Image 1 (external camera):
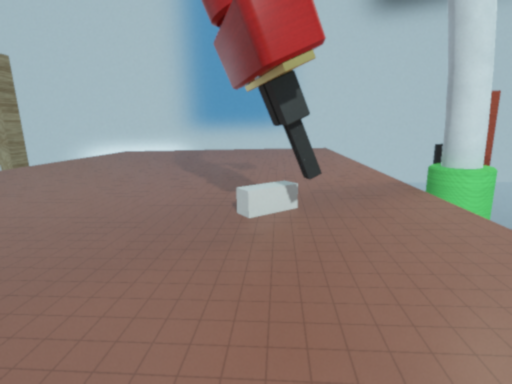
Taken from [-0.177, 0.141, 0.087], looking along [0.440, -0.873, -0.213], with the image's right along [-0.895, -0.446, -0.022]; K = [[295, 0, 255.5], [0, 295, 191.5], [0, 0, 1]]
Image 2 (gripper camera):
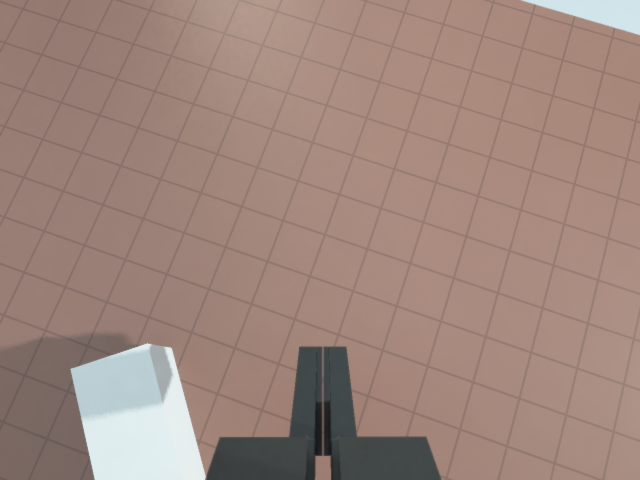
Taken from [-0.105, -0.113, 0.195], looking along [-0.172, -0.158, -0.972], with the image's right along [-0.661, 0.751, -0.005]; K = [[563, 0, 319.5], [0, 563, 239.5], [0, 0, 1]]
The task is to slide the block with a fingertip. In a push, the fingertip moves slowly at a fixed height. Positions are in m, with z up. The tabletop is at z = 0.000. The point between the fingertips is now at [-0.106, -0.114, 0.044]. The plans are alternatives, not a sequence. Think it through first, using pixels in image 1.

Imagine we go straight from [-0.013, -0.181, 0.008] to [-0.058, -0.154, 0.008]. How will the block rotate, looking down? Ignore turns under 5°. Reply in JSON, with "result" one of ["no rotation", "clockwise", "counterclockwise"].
Center of mass: [267, 198]
Path: [254, 192] to [280, 200]
Looking along the push, its line passes 0.019 m left of the center of mass.
Pushing on the left turns it clockwise.
Answer: {"result": "clockwise"}

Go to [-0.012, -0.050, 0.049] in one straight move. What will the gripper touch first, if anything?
Path of the gripper's tip: [312, 175] to [181, 175]
Height above the table: 0.044 m to 0.049 m
Nothing is in the way.
Answer: Nothing
